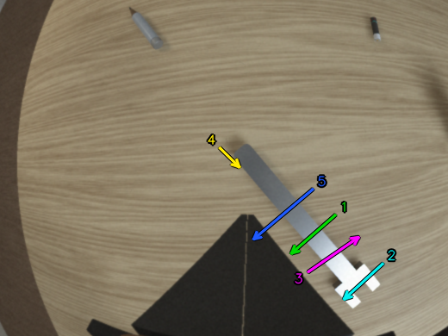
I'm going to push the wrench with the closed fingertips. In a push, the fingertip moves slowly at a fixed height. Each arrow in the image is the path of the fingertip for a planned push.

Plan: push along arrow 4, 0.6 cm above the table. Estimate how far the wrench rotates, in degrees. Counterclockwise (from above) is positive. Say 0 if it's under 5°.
0
